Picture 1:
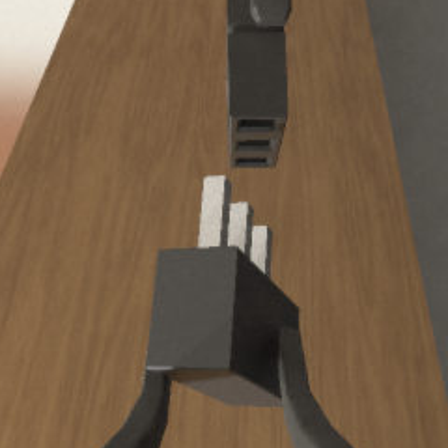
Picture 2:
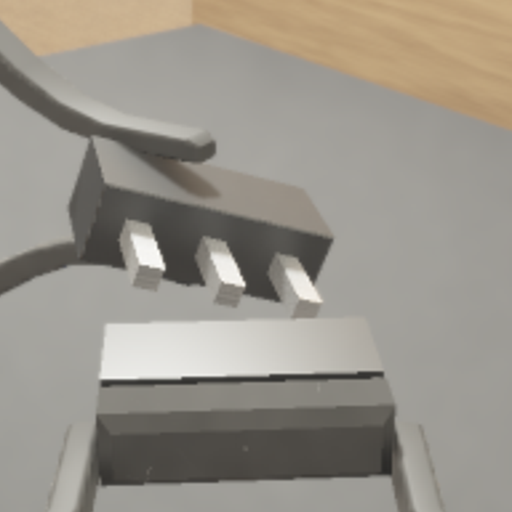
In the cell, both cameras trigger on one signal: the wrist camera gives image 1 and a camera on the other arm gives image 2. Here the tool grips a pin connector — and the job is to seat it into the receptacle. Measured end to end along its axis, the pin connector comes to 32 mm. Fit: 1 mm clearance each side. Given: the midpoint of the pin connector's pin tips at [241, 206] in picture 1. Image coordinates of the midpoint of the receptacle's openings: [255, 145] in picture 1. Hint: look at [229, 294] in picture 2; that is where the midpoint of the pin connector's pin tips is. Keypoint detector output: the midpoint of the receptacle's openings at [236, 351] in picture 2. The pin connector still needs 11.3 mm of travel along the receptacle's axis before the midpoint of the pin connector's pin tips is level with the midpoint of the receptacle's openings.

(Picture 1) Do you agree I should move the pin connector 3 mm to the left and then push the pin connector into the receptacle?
Not yet. That move goes the wrong way. Swing the pin connector's tail end 5° to the right and 10° further from the camera, pivoting on its leading end. Twist it 20° clockwise, as seen from its tail end. Move the pin connector 3 mm to the right. Then guide it straight in.
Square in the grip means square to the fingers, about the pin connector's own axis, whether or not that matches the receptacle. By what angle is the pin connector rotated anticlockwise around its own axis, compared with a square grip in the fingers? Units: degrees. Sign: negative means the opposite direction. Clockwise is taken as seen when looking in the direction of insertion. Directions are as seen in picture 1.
19
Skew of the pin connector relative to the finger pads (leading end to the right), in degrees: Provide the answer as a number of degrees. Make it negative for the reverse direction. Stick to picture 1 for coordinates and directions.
5
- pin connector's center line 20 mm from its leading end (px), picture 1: [233, 316]
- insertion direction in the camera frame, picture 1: [-0.02, -0.97, 0.23]
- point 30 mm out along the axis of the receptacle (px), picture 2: [226, 259]
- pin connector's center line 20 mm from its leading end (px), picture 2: [202, 230]
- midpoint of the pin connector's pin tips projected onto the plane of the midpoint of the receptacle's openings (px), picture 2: [233, 332]
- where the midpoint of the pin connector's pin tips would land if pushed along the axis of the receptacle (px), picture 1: [239, 145]
